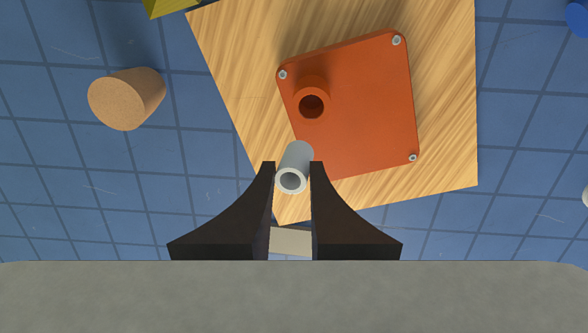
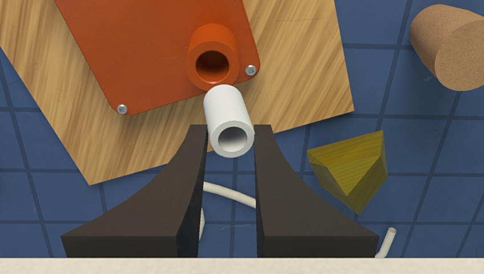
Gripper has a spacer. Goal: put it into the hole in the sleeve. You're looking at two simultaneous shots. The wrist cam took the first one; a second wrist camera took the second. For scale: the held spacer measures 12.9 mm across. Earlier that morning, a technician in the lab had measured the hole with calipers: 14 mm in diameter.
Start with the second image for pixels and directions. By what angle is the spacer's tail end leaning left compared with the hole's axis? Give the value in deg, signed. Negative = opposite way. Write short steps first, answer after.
Tip at (223, 102)
20 mm back along its center line: (231, 134)
If it were straight, that would be at (223, 135)
The difference has a component of 7.8 px right
At about 3.53 px/mm, that's 7.8 / 3.53 = 2.2 mm
Its tail end leans asin(2.2 / 20) = 6° that way, so its tip points left
Answer: -6
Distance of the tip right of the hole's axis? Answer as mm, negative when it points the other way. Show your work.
Tip at (223, 102), hole at (212, 67)
Gap along the axis ≈ 43.5 mm
Pushed straight in, it lands at (222, 54)
Its miss has a component of 10.0 px right
Scale that way ≈ 2.42 px/mm
Offset = 10.0 / 2.42 = 4.1 mm
Answer: +4.1
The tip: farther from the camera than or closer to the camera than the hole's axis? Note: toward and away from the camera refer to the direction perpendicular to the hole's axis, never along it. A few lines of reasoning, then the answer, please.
The second image: tip at (223, 102), hole at (212, 67)
The first image: tip at (299, 153), hole at (311, 107)
Let g be the gap along the axis, d the offset away from the second image's camera, and s the offset to the right in the second image
s ≈ 4.1 mm
In the second image it looks 11.2 mm out along the axis: 0.38 g + 0.93 d - 0.03 s = 11.2
In the first image it looks 20.2 mm out along the axis: 0.35 g - 0.94 d - 0.02 s = 20.2
Solving: g = 43.2 mm, d = -5.5 mm
Answer: Closer
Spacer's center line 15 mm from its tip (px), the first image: (293, 170)
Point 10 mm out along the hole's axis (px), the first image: (310, 113)
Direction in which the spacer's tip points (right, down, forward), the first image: [0.15, -0.52, 0.84]
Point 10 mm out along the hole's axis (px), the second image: (212, 76)
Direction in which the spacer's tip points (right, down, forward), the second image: [-0.15, -0.52, 0.84]
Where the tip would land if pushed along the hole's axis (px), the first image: (303, 116)
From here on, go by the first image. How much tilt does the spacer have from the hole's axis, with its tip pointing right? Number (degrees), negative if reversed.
+6
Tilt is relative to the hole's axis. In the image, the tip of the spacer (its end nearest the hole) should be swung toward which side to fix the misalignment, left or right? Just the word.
left
